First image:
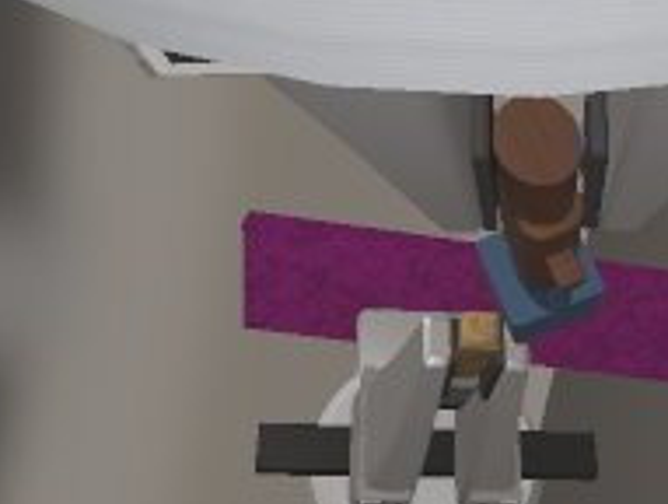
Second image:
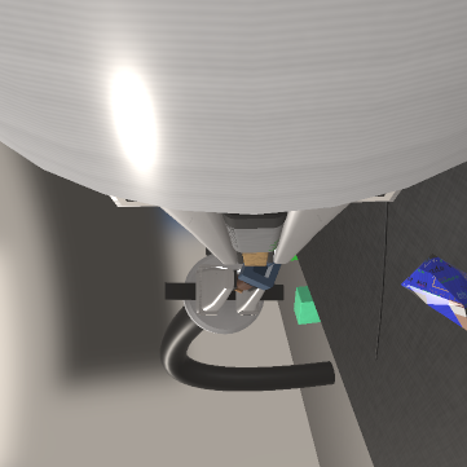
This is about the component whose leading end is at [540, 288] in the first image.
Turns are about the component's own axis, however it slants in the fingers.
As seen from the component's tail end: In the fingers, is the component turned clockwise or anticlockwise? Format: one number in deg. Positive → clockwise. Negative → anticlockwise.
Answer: -23
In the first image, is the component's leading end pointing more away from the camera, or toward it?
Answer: Away
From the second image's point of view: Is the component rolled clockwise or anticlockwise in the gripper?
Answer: Clockwise
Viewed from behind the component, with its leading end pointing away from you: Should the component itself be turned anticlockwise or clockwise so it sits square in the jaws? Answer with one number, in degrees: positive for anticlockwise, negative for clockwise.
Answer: -23
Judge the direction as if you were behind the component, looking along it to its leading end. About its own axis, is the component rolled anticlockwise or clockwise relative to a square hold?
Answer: Anticlockwise
